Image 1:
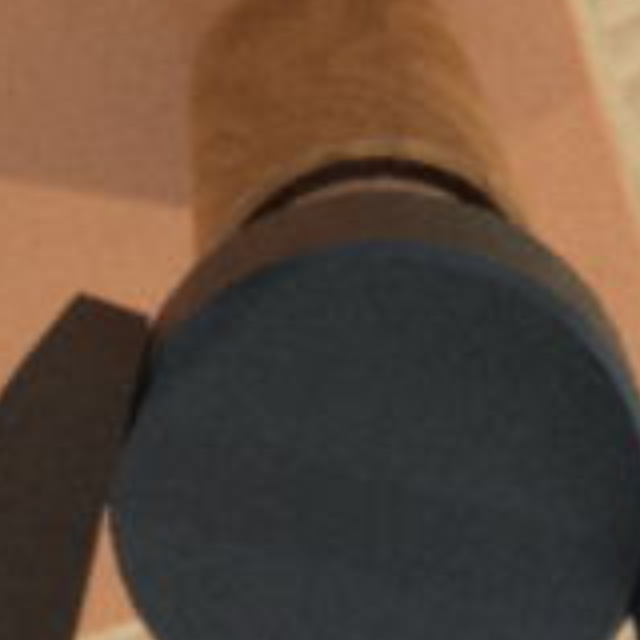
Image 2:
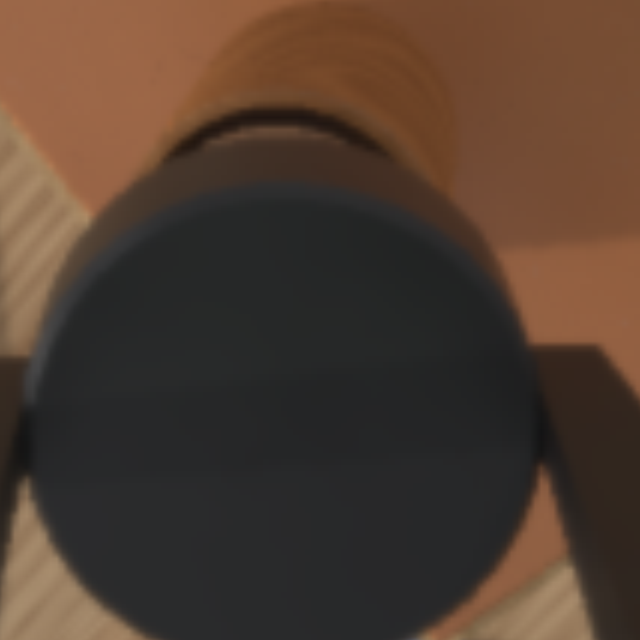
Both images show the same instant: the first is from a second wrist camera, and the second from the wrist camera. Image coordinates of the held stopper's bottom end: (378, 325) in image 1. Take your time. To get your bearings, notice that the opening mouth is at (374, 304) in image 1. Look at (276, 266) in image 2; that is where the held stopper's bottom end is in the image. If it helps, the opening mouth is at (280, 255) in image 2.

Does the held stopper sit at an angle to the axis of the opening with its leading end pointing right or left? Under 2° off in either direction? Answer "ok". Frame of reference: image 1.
Right
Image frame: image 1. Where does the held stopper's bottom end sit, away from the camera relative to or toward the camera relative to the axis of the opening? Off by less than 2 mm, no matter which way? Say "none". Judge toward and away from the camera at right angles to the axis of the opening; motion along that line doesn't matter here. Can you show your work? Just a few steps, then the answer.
Image 1: leading end at (378, 325), opening at (374, 304)
Image 2: leading end at (276, 266), opening at (280, 255)
Let g be the gap along the axis, d the offset away from image 1's camera, and s the offset to the right in image 1
s ≈ 0.0 mm
In image 1 it looks 1.9 mm out along the axis: 0.47 g + 0.88 d = 1.9
In image 2 it looks 1.1 mm out along the axis: 0.3 g - 0.6 d + 0.74 s = 1.1
Solving: g = 3.9 mm, d = 0.1 mm
Answer: none
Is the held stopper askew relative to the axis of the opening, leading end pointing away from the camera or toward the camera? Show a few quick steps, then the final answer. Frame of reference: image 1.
If it were straight, the held stopper would be seen about 29° from end-on
It's seen about 22° from end-on
Its tail end leans 29 - 22 = 7° toward the camera, so its leading end points away from the camera
Answer: Away
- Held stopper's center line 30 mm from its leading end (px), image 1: (383, 472)
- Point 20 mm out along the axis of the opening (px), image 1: (397, 417)
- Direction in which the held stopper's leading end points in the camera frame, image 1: [0.00, -0.20, 0.98]
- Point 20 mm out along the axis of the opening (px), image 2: (257, 322)
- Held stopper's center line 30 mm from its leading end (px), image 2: (281, 404)
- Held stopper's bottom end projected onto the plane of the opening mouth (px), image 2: (280, 254)
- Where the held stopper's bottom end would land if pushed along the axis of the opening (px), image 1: (374, 305)
